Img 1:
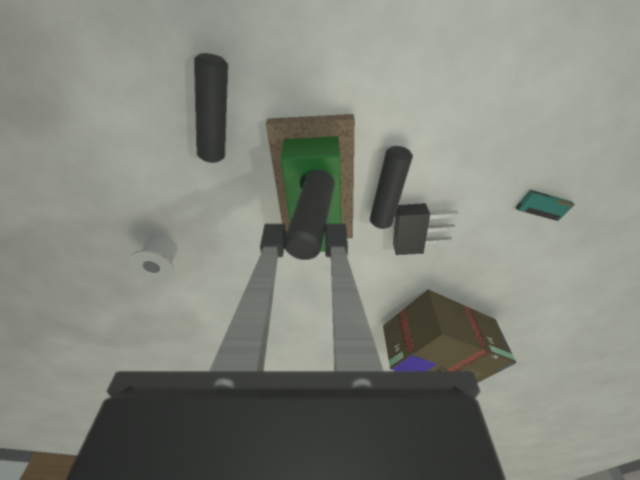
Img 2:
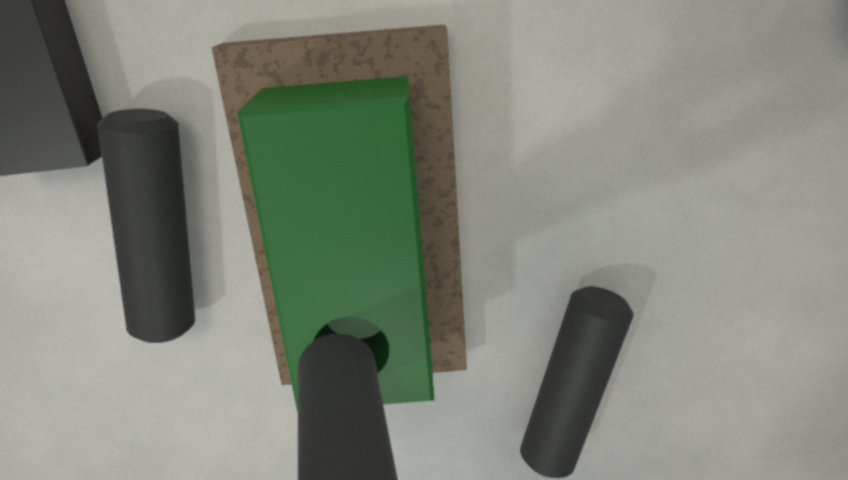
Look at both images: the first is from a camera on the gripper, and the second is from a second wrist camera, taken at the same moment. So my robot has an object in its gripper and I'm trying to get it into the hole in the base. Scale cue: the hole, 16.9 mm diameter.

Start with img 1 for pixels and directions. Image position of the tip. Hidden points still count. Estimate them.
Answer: (320, 181)

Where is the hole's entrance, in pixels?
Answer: (314, 183)

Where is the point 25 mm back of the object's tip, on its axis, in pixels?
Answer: (313, 207)

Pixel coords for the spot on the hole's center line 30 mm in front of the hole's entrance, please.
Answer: (313, 215)

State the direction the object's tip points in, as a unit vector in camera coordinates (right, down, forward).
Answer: [0.15, -0.65, 0.74]

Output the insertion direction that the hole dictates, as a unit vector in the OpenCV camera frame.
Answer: [0.00, -0.66, 0.75]

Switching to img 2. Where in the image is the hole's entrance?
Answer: (351, 350)

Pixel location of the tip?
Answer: (336, 361)

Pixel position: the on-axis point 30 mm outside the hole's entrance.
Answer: (338, 448)

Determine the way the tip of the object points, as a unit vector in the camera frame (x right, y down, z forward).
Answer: [-0.18, -0.40, 0.90]

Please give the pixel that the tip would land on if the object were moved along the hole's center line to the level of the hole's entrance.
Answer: (336, 358)

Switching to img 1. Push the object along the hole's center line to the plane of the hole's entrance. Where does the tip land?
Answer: (320, 180)

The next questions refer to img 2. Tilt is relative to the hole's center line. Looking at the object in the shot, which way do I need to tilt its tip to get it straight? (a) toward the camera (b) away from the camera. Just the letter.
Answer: a

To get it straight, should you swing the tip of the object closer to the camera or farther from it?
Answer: closer

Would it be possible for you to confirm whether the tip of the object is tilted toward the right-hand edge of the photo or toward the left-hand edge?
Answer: It is tilted toward the left-hand edge.

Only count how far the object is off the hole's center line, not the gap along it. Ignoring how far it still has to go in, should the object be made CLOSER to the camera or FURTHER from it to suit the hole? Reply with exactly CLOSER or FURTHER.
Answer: CLOSER

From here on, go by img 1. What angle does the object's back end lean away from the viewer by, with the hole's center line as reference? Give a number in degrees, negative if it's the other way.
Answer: 0
